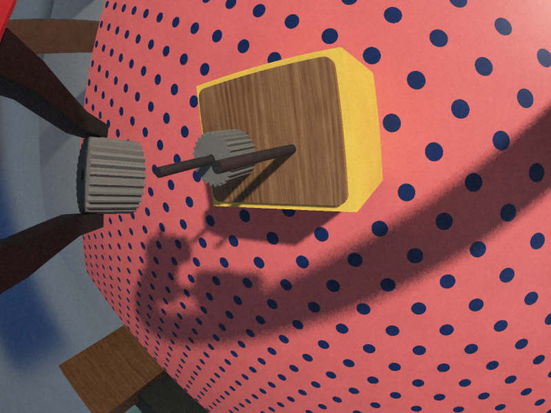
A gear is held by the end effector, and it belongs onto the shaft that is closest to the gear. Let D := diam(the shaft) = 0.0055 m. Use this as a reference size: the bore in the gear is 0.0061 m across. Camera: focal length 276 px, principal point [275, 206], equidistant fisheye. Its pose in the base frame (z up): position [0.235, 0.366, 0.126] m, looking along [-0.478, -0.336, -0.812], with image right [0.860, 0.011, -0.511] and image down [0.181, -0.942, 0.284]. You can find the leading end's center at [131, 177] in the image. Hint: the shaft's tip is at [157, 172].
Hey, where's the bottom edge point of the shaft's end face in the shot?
[159, 178]
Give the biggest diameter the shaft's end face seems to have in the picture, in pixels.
11 px
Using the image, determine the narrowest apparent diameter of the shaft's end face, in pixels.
6 px
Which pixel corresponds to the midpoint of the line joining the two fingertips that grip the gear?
[95, 175]
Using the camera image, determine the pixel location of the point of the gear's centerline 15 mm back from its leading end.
[101, 175]
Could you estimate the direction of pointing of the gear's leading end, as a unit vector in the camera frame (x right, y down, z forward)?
[0.62, 0.00, 0.78]
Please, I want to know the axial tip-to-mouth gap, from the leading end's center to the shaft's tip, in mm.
15 mm
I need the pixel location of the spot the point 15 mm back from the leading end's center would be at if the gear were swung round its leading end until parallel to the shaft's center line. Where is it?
[103, 185]
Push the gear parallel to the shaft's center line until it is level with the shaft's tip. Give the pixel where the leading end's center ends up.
[157, 170]
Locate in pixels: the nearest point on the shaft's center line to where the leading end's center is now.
[132, 179]
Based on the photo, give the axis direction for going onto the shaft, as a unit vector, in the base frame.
[0.00, 0.00, -1.00]
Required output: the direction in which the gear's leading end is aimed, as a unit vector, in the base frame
[0.16, -0.25, -0.95]
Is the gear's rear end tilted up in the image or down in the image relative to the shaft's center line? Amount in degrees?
up, 17 deg
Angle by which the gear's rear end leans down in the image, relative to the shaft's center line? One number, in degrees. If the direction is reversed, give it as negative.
-17
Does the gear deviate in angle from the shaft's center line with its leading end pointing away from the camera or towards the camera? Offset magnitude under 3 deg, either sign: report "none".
towards
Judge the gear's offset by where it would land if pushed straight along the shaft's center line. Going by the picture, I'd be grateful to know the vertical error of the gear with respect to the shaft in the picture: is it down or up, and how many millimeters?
Up, 1 mm
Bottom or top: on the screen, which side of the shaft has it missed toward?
top
